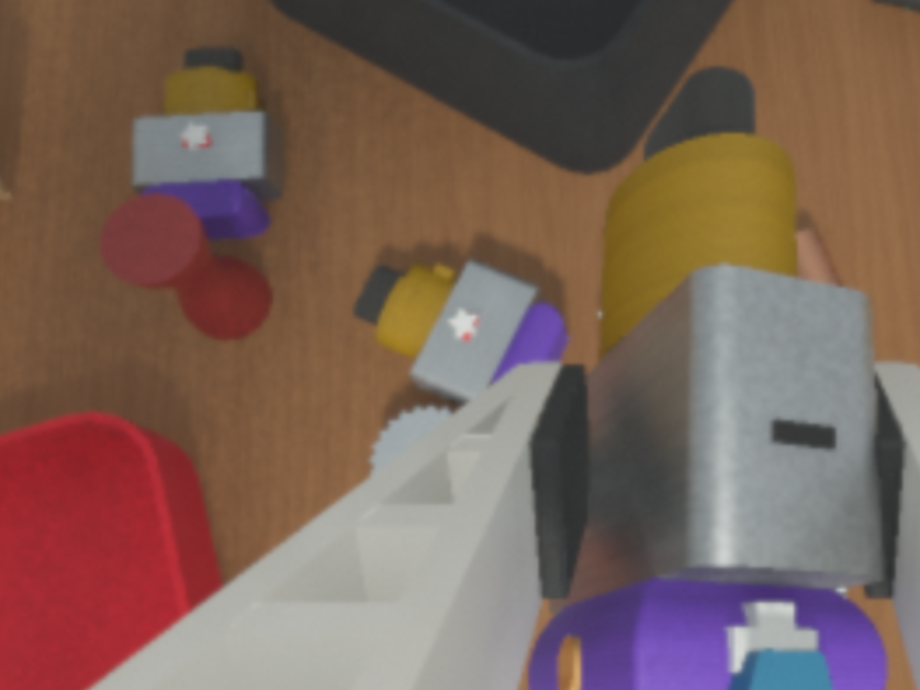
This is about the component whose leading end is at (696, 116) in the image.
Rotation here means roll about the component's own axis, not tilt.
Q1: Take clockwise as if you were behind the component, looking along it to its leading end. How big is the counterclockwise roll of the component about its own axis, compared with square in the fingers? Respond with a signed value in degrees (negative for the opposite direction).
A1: -24
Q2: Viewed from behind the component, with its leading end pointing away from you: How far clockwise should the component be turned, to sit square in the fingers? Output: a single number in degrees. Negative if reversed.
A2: -24
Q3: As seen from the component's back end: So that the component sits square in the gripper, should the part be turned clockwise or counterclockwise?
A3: Counterclockwise
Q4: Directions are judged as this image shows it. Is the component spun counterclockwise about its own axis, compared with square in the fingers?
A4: No
